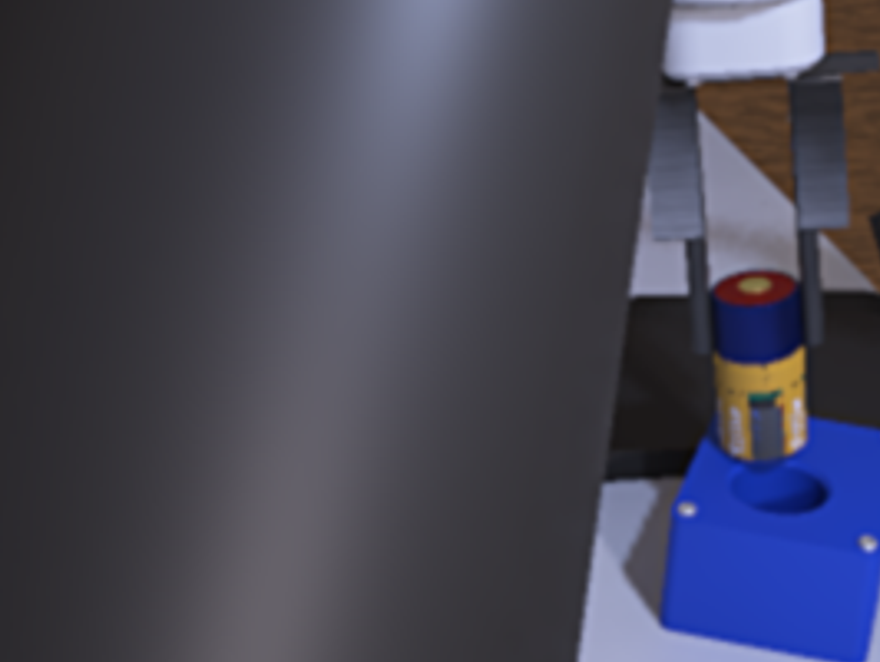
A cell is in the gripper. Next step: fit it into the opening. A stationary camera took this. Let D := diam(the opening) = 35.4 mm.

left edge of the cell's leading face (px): x=721, y=438
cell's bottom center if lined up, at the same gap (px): x=781, y=472
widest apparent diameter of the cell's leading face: 87 px
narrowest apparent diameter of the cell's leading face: 44 px
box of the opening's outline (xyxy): [731, 459, 827, 511]
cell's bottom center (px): x=764, y=437
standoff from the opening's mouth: 5.0 mm
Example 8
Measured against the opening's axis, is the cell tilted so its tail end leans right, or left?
left
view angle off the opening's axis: 60 deg
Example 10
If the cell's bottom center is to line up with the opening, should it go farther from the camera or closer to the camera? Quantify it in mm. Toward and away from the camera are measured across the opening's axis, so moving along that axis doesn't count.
Can't tell exactly from this view: somewhere between 26.0 mm closer and 16.0 mm closer. I'd look again from closer, or from another side.
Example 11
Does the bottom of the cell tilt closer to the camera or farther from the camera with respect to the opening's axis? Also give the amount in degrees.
farther, 2 deg
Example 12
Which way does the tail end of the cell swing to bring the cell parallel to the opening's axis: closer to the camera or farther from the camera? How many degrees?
farther, 2 deg
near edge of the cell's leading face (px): x=761, y=460
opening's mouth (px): x=779, y=485
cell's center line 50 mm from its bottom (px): x=756, y=314
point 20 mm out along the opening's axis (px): x=785, y=434
